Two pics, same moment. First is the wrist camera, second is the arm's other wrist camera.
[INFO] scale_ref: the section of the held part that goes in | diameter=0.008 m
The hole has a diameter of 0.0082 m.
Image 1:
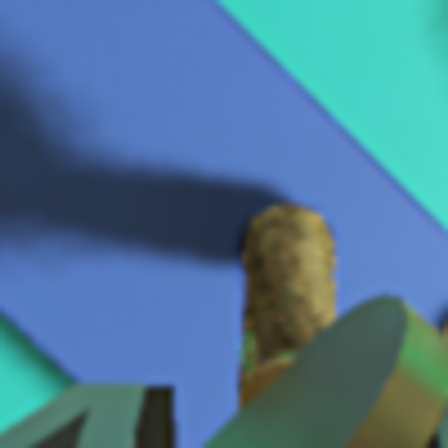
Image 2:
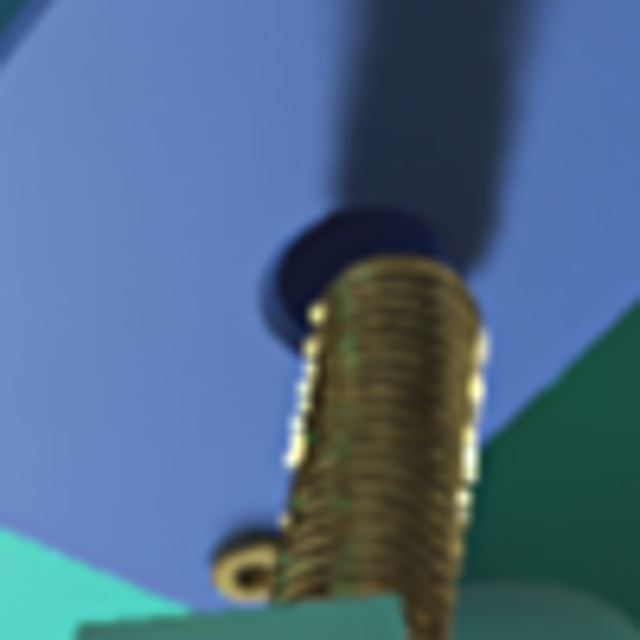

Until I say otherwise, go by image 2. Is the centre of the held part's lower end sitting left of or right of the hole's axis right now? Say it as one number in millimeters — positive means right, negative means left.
+1.5
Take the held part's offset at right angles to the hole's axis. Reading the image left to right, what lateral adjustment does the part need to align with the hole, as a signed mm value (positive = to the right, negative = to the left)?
-1.5 mm
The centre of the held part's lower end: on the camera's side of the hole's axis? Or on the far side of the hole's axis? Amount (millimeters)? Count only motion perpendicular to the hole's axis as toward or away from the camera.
0.4 mm to the far side
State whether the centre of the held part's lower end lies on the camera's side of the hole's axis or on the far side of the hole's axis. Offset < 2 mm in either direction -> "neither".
neither
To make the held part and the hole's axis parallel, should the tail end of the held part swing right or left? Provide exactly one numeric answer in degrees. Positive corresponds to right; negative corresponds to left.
+12
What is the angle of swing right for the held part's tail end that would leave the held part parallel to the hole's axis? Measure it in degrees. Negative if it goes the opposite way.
+12
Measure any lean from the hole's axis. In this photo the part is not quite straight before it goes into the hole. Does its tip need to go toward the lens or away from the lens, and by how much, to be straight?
Toward the lens, 8°
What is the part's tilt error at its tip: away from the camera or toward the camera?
The tip is off by 8° away from the camera.
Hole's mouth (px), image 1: (283, 253)
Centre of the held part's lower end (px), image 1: (289, 242)
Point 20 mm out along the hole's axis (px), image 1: (313, 300)
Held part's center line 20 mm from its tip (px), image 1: (289, 341)
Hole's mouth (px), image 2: (363, 288)
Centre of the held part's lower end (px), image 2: (401, 321)
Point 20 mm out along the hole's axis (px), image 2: (425, 604)
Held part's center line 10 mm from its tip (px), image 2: (382, 459)
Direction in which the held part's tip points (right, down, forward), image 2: [0.12, -0.77, 0.63]
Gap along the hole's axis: 2.4 mm
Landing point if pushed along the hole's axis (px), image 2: (394, 287)
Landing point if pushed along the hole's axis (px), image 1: (286, 237)
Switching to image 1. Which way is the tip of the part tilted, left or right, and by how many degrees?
Right, 7 degrees
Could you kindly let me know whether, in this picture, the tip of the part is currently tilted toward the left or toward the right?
The tip is tilted toward the right.
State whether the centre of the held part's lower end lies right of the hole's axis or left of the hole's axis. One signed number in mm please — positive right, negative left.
+0.3
